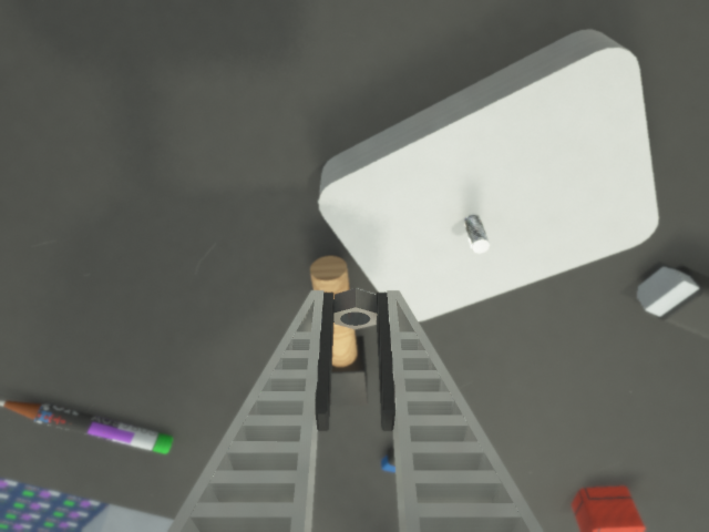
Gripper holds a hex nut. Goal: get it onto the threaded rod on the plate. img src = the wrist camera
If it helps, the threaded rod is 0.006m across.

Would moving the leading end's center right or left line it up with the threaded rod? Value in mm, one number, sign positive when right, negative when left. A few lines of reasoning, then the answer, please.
Leading end at (355, 299), threaded rod at (480, 246)
Gap along the axis ≈ 39.9 mm
Pushed straight on, it lands at (355, 203)
Its miss has a component of 115.5 px left
Scale that way ≈ 3.24 px/mm
Offset = 115.5 / 3.24 = 35.6 mm
So: 35.6
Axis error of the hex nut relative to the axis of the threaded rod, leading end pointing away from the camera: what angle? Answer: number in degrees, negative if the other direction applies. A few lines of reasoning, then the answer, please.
If it were straight, the hex nut would be seen about 46° from end-on
It's seen about 61° from end-on
Its tail end leans 61 - 46 = 15° away from the camera, so its leading end points toward the camera
So: -15
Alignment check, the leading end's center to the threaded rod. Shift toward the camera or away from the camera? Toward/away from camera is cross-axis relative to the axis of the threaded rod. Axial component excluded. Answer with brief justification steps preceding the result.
Leading end at (355, 299), threaded rod at (480, 246)
Gap along the axis ≈ 39.9 mm
Pushed straight on, it lands at (355, 203)
Its miss has a component of 66.1 px toward the camera
Scale that way ≈ 2.55 px/mm
Offset = 66.1 / 2.55 = 25.9 mm
So: Away
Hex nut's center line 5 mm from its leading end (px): (355, 318)
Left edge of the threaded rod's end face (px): (471, 248)
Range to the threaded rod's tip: 15.0 cm
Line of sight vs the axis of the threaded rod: 42°
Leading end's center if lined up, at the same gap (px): (513, 344)
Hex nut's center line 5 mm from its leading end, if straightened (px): (355, 315)
